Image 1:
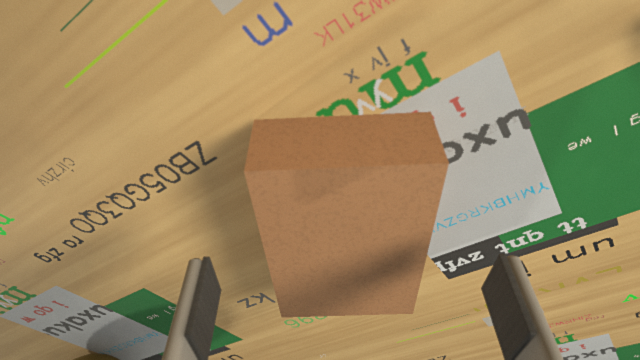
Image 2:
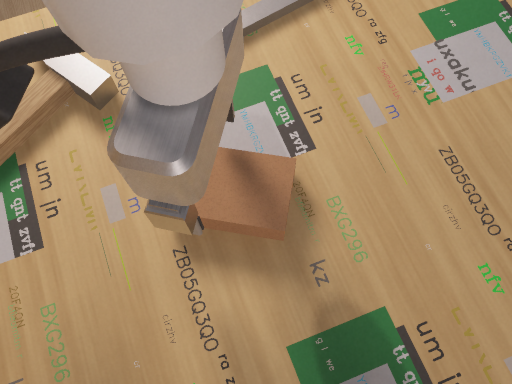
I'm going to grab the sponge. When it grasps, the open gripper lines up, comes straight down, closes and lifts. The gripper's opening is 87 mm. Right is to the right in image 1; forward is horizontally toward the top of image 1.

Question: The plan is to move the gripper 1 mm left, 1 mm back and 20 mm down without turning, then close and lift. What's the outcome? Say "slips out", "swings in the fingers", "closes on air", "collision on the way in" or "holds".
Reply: holds
